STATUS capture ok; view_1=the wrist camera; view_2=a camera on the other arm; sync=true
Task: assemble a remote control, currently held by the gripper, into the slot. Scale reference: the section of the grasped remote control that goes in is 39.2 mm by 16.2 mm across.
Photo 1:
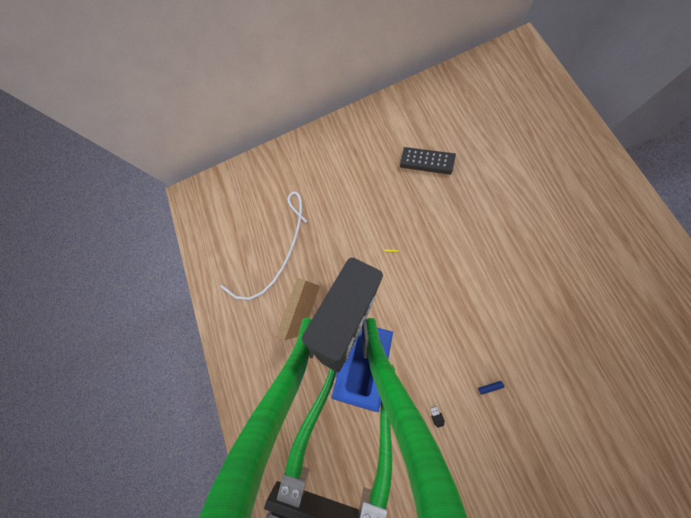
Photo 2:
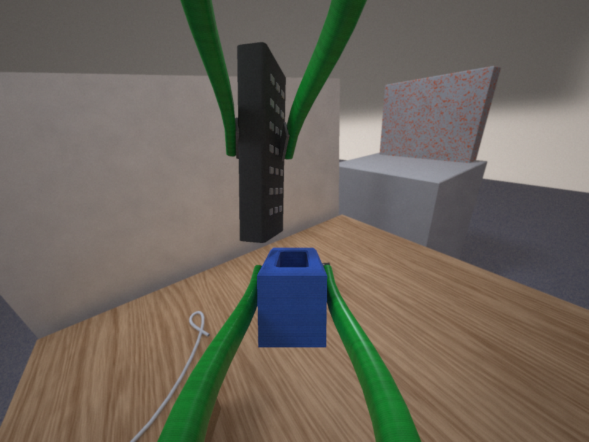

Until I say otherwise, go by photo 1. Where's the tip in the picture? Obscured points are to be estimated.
(342, 342)

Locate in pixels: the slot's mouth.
(364, 364)

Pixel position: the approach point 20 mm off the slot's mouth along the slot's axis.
(366, 359)

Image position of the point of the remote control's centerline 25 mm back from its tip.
(342, 337)

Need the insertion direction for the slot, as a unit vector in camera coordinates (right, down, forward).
[-0.02, 0.49, 0.87]

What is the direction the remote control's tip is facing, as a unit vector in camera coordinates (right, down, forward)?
[-0.03, 0.43, 0.90]

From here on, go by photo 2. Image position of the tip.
(263, 235)

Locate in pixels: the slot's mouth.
(292, 257)

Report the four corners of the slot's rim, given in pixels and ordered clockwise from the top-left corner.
(280, 250), (306, 250), (309, 266), (275, 266)

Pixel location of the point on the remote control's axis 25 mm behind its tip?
(263, 197)

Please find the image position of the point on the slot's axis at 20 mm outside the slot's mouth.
(292, 225)

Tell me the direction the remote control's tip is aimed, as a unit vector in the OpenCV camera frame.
[-0.03, 0.99, 0.16]

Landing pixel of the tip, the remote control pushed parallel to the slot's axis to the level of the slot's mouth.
(263, 253)

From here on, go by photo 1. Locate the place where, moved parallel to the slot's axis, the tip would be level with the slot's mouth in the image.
(342, 346)

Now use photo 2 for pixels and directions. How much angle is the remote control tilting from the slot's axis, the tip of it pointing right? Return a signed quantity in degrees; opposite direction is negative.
-1

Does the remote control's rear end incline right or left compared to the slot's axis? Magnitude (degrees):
1° right

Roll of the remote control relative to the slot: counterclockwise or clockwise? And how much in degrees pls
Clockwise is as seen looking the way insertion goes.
13° clockwise

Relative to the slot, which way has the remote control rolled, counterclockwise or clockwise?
Clockwise

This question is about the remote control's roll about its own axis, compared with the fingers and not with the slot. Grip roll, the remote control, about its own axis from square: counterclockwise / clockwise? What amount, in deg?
28° clockwise

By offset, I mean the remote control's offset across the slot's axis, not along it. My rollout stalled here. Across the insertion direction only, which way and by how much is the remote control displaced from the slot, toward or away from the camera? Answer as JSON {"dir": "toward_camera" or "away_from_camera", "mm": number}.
{"dir": "away_from_camera", "mm": 10.1}

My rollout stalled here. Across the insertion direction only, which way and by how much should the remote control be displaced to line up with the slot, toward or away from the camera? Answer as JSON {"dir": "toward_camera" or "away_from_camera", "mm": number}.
{"dir": "toward_camera", "mm": 10.1}

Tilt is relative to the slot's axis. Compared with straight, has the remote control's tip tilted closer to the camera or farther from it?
Farther from the camera.

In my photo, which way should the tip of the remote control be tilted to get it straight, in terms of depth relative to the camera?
Toward the camera

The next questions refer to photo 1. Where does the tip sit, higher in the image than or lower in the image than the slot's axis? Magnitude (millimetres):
13.2 mm higher

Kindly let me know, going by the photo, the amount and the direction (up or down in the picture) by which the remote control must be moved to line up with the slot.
Down, 13.2 mm
